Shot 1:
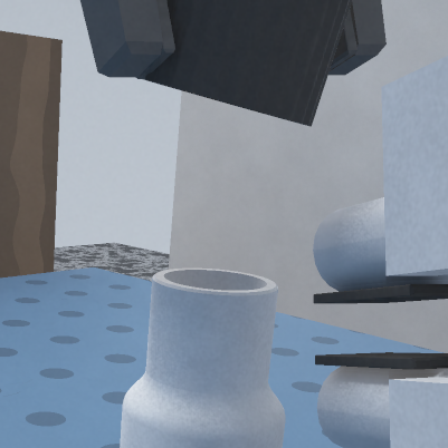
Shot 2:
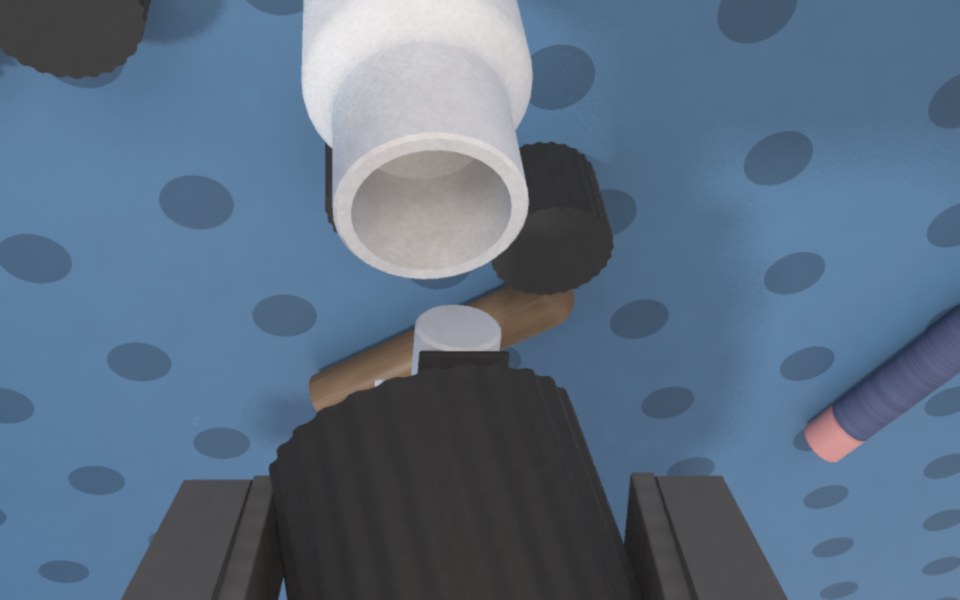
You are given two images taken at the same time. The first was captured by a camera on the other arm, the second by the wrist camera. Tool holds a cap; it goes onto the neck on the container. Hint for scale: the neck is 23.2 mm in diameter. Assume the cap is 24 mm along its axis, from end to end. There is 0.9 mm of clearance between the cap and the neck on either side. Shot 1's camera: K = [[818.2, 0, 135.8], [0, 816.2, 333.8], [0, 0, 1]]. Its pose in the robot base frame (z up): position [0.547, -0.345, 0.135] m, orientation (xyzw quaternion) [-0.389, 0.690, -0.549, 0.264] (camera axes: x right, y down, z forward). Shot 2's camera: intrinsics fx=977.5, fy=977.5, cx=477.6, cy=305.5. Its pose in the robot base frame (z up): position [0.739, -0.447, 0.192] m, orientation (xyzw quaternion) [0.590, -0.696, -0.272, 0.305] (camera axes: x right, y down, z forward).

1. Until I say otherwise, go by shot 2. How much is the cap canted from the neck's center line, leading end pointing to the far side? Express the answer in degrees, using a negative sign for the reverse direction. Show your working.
If it were straight, the cap would be seen about 56° from end-on
It's seen about 64° from end-on
Its rear end leans 64 - 56 = 8° to the far side, so its leading end points to the near side
Final answer: -8
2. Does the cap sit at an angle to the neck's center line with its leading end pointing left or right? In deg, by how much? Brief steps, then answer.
Leading end at (424, 450)
10 mm back along its center line: (449, 545)
If it were straight, that would be at (431, 542)
The difference has a component of 17.0 px right
At about 10.86 px/mm, that's 17.0 / 10.86 = 1.6 mm
Its rear end leans asin(1.6 / 10) = 9° that way, so its leading end points left
Final answer: Left, 9°
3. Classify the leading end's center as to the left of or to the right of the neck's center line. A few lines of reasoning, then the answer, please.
Leading end at (424, 450), neck at (431, 213)
Gap along the axis ≈ 31.4 mm
Pushed straight on, it lands at (407, 231)
Its miss has a component of 26.3 px left
Scale that way ≈ 8.42 px/mm
Offset = 26.3 / 8.42 = 3.1 mm
Final answer: Left
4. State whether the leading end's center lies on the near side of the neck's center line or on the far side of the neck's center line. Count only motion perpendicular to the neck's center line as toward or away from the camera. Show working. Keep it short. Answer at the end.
Shot 2: leading end at (424, 450), neck at (431, 213)
Shot 1: leading end at (224, 102), neck at (215, 279)
Let g be the gap along the axis, d the offset away from shot 2's camera, and s the offset to the right in shot 2
s ≈ -3.1 mm
In shot 2 it looks 23.0 mm out along the axis: 0.68 g + 0.74 d + 0.01 s = 23.0
In shot 1 it looks 30.1 mm out along the axis: 0.98 g - 0.15 d + 0.11 s = 30.1
Solving: g = 31.4 mm, d = 2.3 mm
Final answer: Far side
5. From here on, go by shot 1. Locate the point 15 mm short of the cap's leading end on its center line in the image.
(250, 11)
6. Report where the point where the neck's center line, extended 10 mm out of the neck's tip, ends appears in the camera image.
(220, 225)
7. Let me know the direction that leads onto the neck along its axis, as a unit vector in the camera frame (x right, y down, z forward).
[-0.06, 0.96, 0.26]
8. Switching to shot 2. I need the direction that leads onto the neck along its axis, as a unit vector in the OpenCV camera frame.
[-0.10, -0.74, 0.67]
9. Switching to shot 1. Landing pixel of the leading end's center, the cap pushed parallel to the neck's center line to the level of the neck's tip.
(208, 282)
